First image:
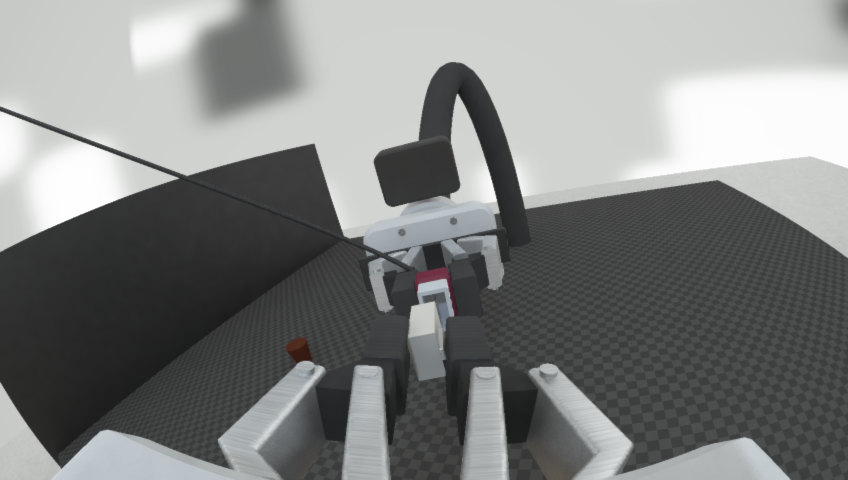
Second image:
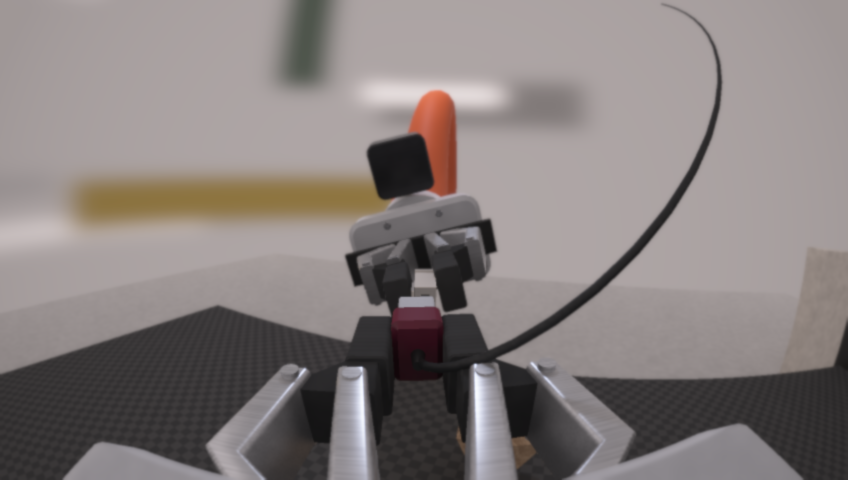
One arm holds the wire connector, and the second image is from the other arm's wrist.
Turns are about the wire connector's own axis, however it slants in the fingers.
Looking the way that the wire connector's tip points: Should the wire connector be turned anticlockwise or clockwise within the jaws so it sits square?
Clockwise

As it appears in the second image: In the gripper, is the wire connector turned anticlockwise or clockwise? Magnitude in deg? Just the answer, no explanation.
Clockwise, 14°

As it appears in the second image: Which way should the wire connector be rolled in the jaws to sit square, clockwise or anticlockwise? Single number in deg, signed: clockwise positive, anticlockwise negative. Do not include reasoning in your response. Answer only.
-14

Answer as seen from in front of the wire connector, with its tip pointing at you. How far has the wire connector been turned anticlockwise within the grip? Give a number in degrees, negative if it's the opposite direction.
-14
